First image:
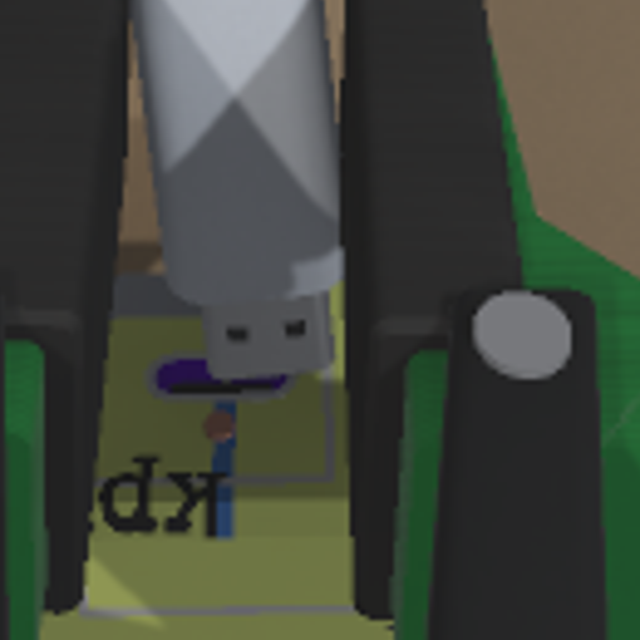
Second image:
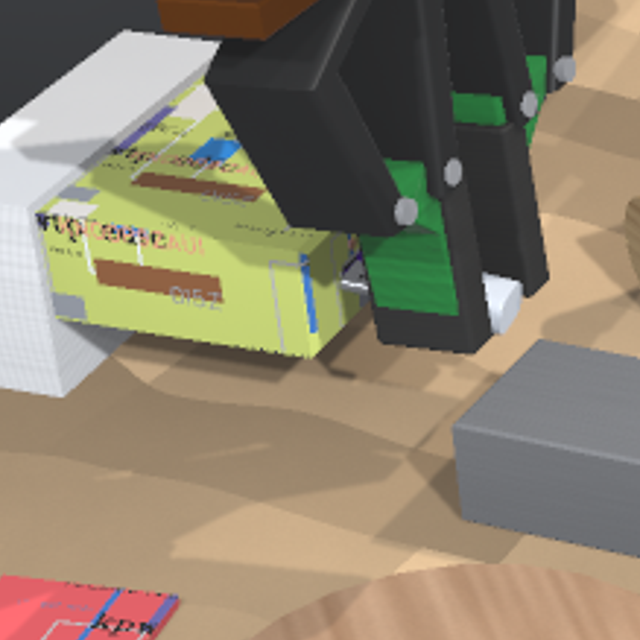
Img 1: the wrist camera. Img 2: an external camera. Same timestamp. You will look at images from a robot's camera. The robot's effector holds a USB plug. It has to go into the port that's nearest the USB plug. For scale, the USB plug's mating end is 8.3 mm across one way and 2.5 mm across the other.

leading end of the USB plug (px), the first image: (272, 365)
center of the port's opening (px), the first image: (221, 376)
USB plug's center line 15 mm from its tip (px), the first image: (245, 152)
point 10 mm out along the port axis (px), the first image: (216, 247)
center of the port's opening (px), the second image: (353, 264)
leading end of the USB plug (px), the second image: (348, 274)
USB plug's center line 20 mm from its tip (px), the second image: (454, 296)
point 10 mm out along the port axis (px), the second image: (403, 272)
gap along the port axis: 1 mm
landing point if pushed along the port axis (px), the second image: (345, 274)
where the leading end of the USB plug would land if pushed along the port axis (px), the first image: (272, 373)

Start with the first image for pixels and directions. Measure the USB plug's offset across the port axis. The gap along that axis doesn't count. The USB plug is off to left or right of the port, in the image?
Right

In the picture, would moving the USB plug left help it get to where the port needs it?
Yes

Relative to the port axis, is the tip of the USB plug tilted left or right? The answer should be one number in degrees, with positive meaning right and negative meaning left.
5

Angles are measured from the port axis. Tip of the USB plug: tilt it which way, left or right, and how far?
5° to the left

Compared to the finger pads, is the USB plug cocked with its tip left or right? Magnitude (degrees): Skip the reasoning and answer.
8° right

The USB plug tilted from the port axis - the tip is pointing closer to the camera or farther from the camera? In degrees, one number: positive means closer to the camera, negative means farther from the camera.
7

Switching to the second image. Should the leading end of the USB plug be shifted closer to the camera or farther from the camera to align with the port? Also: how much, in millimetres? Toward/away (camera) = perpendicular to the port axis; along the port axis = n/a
3 mm farther

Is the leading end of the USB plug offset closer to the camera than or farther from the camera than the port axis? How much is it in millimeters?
3 mm closer
